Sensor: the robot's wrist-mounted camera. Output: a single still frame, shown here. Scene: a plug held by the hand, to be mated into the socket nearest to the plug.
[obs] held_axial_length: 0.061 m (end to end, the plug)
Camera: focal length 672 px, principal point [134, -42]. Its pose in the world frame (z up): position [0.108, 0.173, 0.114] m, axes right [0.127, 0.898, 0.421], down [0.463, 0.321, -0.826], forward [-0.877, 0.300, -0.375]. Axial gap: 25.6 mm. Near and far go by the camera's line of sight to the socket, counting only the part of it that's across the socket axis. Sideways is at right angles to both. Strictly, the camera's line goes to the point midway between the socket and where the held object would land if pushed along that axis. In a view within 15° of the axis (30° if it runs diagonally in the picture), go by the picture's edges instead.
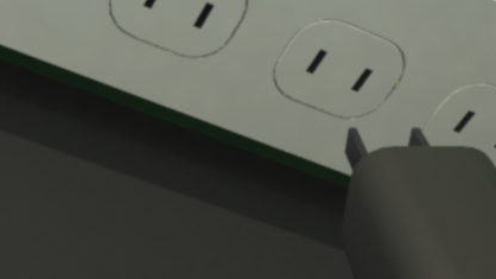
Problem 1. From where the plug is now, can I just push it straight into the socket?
Not yet. Roll the plug 25° clockwise, as seen from its rear end. Shift the plug 1.3 mm left. Then push it straight in.
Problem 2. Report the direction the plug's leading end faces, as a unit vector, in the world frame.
[-0.99, 0.14, 0.00]
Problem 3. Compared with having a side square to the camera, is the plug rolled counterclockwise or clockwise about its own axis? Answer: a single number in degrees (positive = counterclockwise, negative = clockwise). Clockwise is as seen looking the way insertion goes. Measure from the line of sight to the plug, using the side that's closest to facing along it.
-29
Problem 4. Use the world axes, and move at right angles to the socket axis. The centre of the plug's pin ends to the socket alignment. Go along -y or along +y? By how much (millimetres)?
0.4 mm -y
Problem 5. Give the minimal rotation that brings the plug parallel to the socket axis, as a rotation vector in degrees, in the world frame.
[0, 0, 1]
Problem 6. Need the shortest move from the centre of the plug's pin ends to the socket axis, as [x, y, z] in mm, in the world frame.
[-0.1, -0.4, -1.3]
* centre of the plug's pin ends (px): [381, 138]
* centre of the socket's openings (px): [339, 71]
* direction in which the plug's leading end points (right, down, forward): [0.00, -0.41, 0.91]
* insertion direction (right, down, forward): [-0.01, -0.42, 0.91]
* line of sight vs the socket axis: 38°
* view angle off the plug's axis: 43°
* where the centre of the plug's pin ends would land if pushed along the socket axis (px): [343, 67]
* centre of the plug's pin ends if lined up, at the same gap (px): [375, 142]
